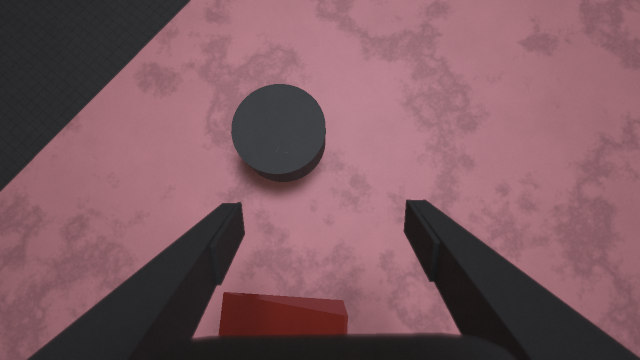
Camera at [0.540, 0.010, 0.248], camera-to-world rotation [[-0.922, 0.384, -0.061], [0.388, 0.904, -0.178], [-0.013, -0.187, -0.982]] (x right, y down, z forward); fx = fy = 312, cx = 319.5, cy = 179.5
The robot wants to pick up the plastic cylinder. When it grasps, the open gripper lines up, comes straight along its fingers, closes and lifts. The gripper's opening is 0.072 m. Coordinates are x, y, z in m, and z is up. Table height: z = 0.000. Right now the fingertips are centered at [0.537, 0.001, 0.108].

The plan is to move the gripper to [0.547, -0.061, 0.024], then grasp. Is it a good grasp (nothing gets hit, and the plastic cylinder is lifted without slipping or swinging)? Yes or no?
Yes

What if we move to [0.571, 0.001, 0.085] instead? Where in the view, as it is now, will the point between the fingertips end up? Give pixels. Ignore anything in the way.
[261, 246]

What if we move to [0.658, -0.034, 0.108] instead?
[40, 251]

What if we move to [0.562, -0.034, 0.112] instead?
[240, 167]

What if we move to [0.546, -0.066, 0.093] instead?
[257, 109]

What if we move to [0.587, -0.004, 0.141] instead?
[180, 254]

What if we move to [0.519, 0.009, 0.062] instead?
[355, 224]
